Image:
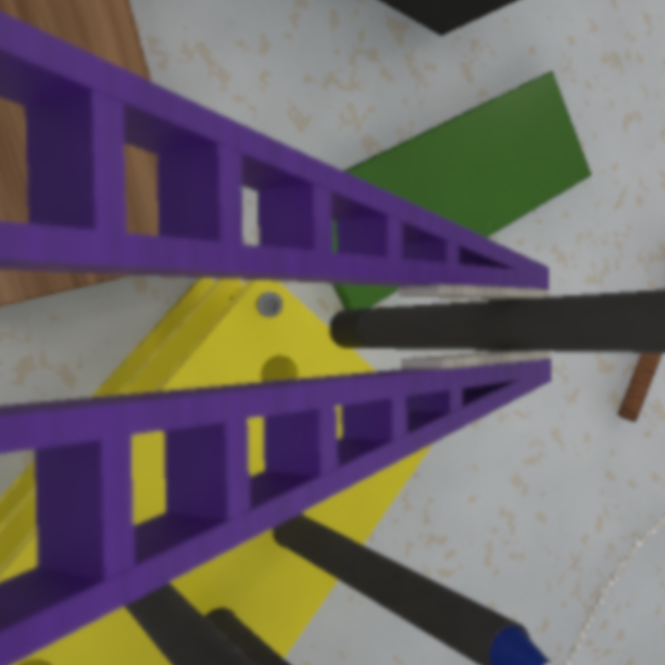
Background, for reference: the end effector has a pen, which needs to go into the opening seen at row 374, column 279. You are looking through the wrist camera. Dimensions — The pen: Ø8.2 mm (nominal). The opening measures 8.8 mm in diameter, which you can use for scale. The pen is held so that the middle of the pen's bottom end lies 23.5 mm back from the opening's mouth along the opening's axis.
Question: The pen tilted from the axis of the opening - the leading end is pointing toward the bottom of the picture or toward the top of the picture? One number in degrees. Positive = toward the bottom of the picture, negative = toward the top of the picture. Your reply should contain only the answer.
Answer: 2
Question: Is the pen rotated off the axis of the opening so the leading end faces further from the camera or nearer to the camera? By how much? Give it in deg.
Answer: nearer, 1°
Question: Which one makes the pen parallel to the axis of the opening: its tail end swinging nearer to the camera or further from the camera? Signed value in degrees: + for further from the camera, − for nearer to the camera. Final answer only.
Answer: -1
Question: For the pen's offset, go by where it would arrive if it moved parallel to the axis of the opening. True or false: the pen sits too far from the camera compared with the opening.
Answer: True
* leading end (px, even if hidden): [344, 328]
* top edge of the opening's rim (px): [282, 355]
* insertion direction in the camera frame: [-0.60, -0.03, 0.80]
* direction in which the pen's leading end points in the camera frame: [-0.63, 0.01, 0.78]
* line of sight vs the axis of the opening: 22°
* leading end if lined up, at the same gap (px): [322, 382]
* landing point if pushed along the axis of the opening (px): [299, 326]
